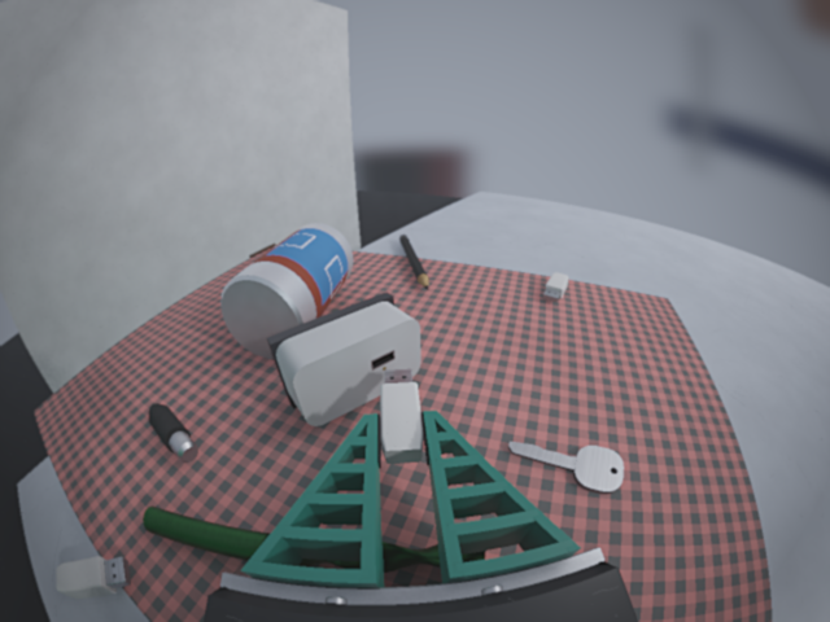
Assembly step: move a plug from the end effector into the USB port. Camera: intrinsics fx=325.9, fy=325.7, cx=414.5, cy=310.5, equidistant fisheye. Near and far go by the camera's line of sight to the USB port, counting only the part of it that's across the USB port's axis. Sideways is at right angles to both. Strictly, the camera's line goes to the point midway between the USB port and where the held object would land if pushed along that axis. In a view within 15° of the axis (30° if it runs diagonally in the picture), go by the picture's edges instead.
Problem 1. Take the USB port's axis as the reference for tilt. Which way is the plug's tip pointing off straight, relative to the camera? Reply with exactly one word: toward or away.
away
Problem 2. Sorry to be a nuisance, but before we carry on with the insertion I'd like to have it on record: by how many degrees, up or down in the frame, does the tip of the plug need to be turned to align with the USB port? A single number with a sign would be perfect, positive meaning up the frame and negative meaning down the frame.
-28°
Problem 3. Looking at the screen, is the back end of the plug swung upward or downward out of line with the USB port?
downward
